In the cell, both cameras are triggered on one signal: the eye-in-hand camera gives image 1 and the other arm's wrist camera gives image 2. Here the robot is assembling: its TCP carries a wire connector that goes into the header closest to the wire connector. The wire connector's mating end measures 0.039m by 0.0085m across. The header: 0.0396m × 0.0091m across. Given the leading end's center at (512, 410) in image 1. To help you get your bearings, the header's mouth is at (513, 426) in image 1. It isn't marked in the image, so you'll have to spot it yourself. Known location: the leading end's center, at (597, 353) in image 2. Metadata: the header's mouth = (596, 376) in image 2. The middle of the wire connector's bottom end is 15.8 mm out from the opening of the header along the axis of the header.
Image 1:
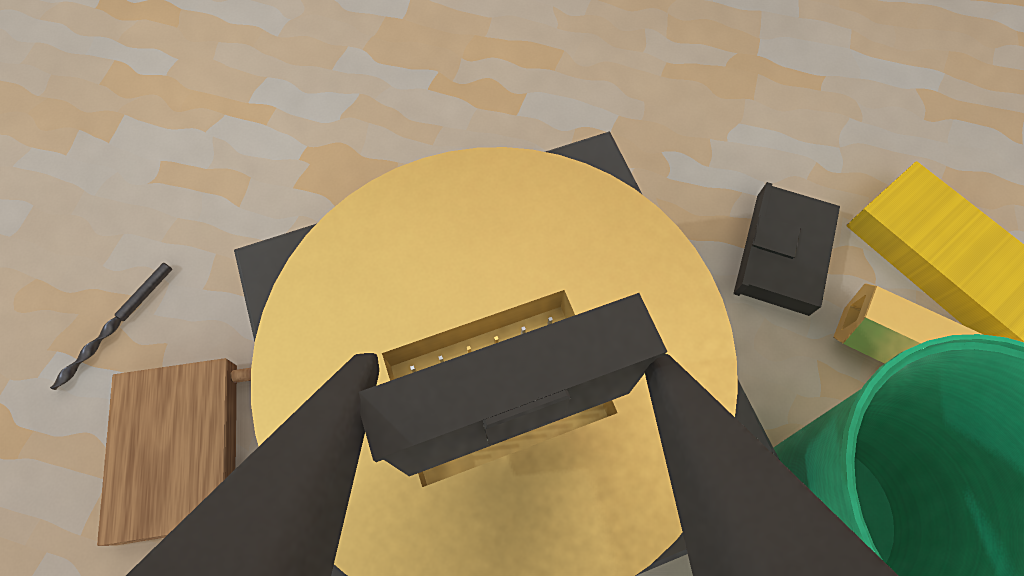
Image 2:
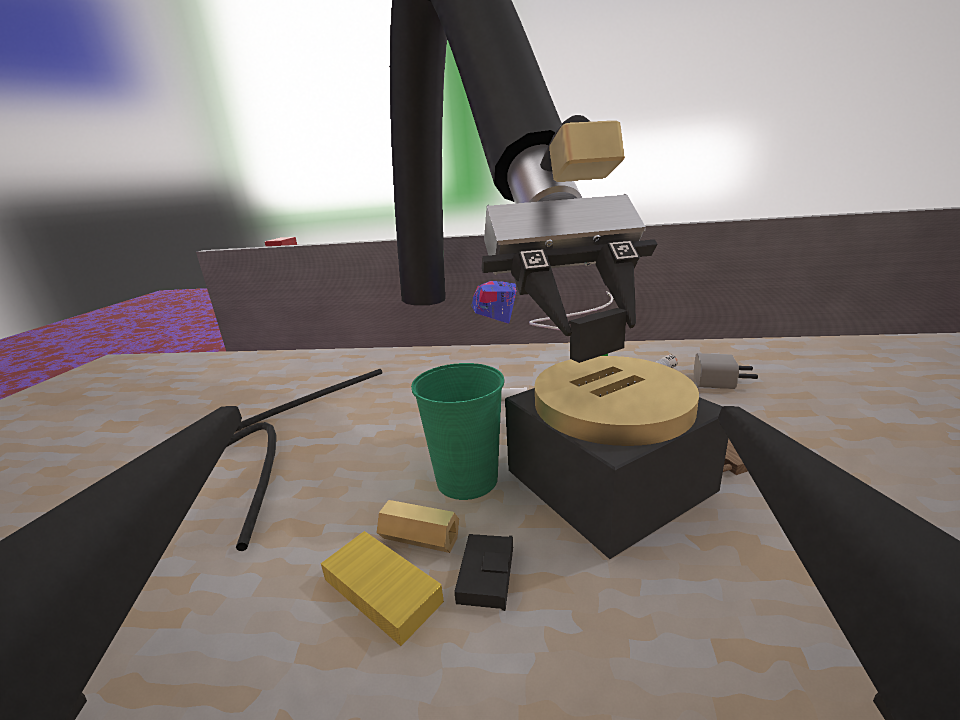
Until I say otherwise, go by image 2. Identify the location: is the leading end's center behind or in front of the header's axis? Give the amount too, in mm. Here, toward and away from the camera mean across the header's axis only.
0 mm

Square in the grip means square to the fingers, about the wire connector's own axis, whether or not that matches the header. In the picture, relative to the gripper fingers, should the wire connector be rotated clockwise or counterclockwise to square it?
It should be rotated clockwise.

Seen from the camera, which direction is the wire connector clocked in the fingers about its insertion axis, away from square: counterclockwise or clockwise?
counterclockwise
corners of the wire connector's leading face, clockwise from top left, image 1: (394, 427), (608, 349), (628, 394), (409, 476)
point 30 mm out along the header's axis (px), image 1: (514, 391)
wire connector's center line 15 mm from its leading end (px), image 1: (512, 390)
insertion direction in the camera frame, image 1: [0.00, 0.38, 0.93]
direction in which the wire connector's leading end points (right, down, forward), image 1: [0.00, 0.38, 0.93]
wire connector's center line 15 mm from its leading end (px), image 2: (598, 331)
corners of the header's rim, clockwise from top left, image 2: (568, 381), (613, 366), (623, 370), (578, 386)
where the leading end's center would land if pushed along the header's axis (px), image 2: (596, 376)
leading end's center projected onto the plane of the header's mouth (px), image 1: (512, 426)
